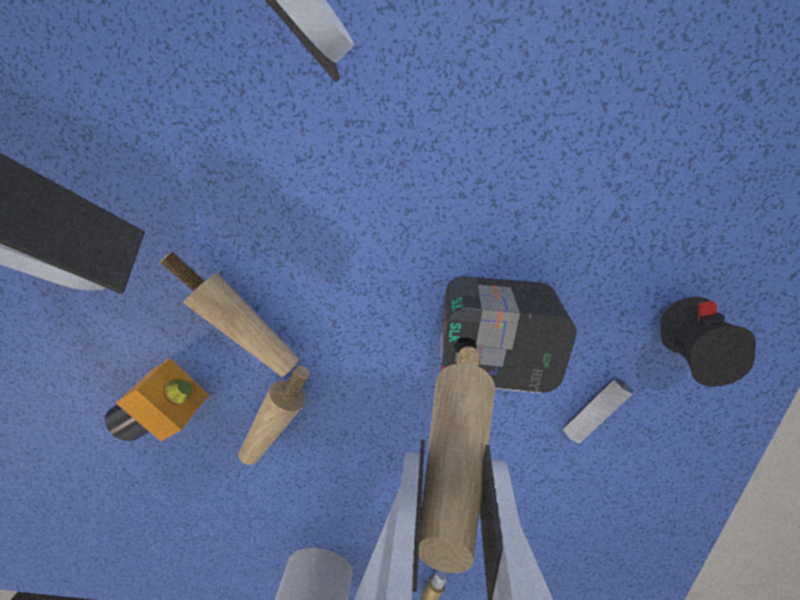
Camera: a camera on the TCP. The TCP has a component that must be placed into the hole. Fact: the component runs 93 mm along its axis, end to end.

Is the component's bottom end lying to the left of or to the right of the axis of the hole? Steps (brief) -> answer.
Tip at (468, 355), hole at (465, 346)
Gap along the axis ≈ 8.9 mm
Pushed straight in, it lands at (467, 344)
Its miss has a component of 2.3 px to the right
Scale that way ≈ 2.06 px/mm
Offset = 2.3 / 2.06 = 1.1 mm
=> Right
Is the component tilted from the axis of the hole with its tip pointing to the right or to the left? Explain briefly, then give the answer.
Tip at (468, 355)
50 mm back along its center line: (459, 434)
If it were straight, that would be at (476, 436)
The difference has a component of 17.3 px to the left
At about 2.82 px/mm, that's 17.3 / 2.82 = 6.1 mm
Its tail end leans asin(6.1 / 50) = 7° that way, so its tip points to the right
=> Right
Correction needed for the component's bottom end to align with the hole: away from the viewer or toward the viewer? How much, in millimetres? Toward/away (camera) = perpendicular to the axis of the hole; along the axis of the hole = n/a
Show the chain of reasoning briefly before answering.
Tip at (468, 355), hole at (465, 346)
Gap along the axis ≈ 8.9 mm
Pushed straight in, it lands at (467, 344)
Its miss has a component of 1.5 px toward the viewer
Scale that way ≈ 1.71 px/mm
Offset = 1.5 / 1.71 = 0.9 mm
=> Away, 0.9 mm
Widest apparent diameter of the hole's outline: 23 px
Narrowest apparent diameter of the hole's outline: 19 px
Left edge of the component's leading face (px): (458, 355)
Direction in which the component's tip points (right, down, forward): [0.22, -0.45, 0.87]
